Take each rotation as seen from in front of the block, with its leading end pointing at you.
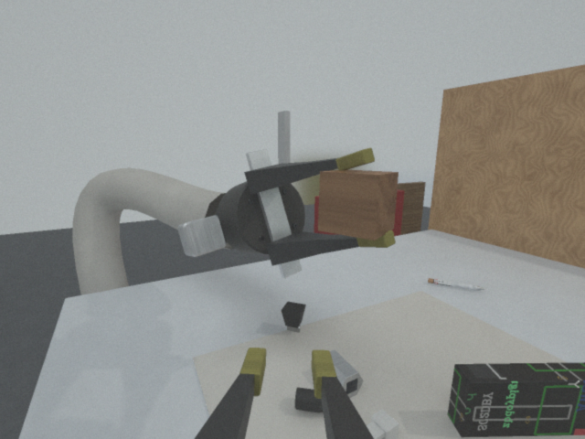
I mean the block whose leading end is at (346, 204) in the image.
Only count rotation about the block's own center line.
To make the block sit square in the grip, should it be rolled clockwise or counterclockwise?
Counterclockwise

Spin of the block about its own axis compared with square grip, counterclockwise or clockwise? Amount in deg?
Clockwise, 17 deg
